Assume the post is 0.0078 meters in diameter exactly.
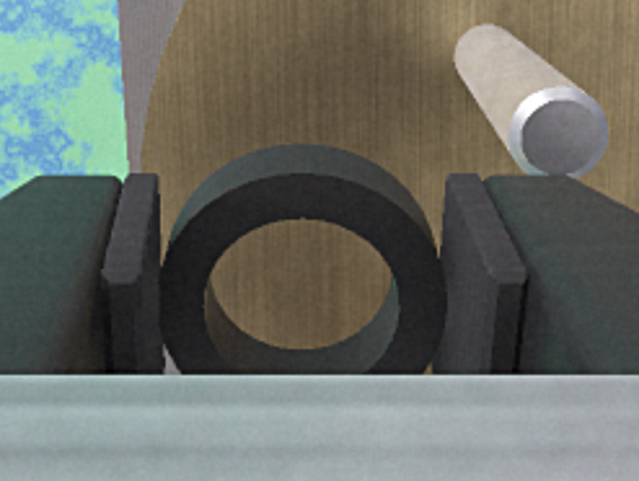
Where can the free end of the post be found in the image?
[560, 137]

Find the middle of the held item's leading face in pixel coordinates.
[300, 269]

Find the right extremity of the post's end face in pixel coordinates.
[599, 138]

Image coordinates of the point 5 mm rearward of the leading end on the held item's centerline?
[301, 301]

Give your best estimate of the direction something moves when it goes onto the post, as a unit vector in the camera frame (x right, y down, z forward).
[0.10, -0.25, 0.96]

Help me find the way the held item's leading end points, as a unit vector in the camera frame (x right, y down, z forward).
[0.04, -0.38, 0.92]

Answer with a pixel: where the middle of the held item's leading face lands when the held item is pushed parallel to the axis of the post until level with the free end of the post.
[308, 223]

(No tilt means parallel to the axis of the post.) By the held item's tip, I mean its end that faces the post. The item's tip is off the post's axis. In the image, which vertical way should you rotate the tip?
Down

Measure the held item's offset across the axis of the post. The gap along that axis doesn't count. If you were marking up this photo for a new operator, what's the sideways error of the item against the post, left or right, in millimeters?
Left, 19.9 mm

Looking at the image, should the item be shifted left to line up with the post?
No

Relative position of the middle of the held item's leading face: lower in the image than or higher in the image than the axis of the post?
Lower

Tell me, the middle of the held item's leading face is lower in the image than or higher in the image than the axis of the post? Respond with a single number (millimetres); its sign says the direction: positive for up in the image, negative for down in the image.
-7.6

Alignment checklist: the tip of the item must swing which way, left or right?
right
